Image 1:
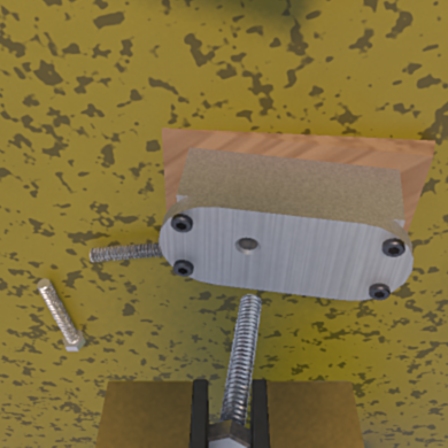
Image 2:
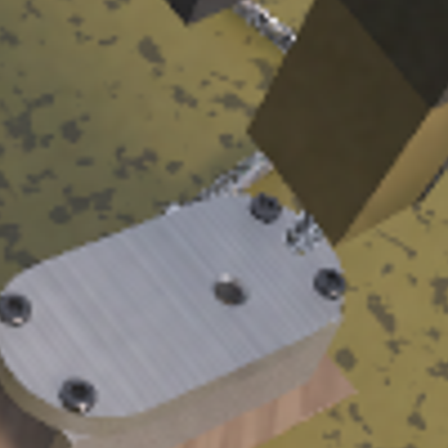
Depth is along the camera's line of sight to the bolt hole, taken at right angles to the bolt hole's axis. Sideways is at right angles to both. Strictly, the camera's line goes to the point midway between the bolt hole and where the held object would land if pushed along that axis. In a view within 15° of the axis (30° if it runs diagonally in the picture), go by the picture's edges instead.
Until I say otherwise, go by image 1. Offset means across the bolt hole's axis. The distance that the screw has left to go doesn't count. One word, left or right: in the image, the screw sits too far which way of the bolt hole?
right
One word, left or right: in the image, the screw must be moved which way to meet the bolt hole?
left
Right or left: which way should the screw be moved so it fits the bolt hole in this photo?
left
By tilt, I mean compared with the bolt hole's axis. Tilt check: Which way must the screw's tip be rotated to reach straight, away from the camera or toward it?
The tip must be rotated 12° toward the camera.
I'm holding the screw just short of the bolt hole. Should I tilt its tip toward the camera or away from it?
Toward the camera.
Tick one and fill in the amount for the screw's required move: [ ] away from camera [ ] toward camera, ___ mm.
Away from camera, 8 mm
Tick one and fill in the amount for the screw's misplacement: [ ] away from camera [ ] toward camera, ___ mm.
Toward camera, 8 mm
